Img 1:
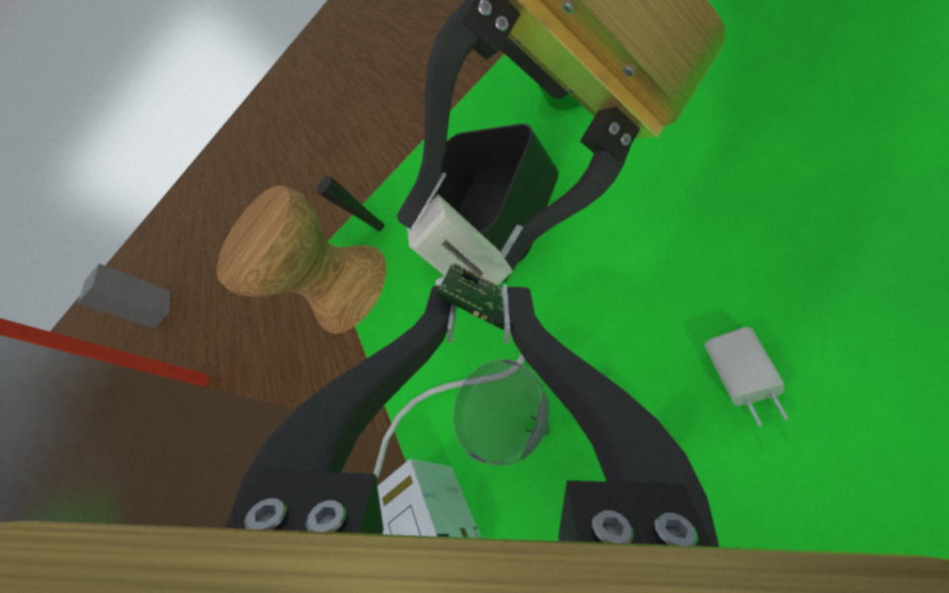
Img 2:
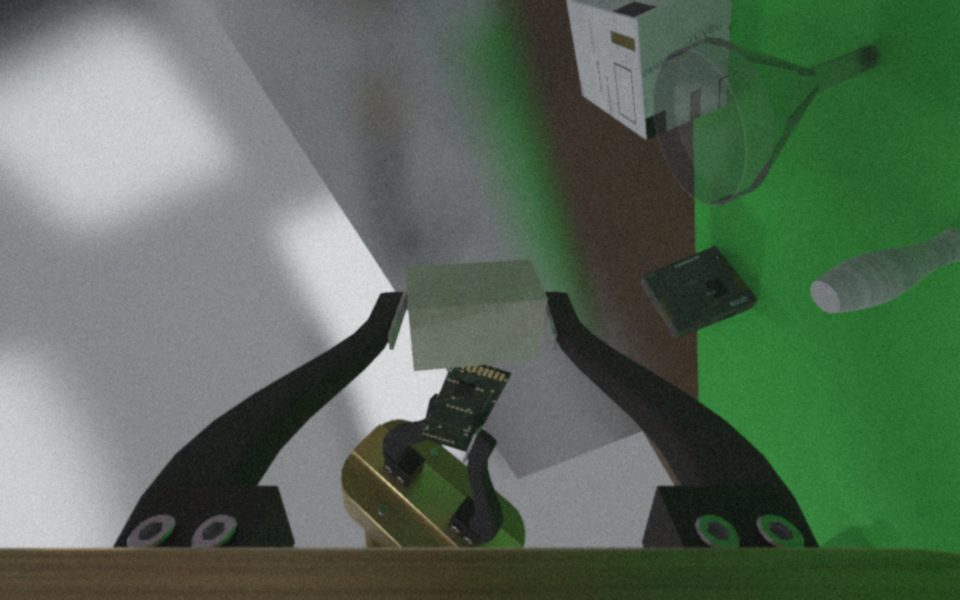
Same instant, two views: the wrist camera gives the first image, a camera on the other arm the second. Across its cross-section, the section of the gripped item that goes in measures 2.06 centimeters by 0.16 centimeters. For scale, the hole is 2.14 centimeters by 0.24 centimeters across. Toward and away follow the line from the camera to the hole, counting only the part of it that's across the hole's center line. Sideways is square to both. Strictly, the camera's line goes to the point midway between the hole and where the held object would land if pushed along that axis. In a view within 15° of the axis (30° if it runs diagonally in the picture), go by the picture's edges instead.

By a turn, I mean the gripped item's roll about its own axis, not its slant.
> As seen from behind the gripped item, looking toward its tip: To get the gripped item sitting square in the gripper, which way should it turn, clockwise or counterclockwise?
counterclockwise
